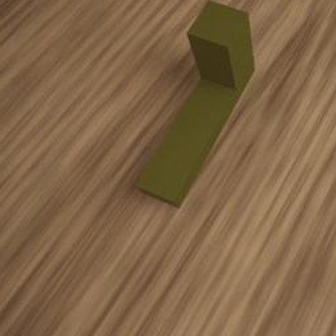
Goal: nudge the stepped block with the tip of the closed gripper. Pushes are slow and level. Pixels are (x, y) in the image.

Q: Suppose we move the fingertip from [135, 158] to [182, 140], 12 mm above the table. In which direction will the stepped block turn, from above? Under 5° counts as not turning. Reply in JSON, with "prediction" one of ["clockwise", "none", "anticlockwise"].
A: {"prediction": "anticlockwise"}
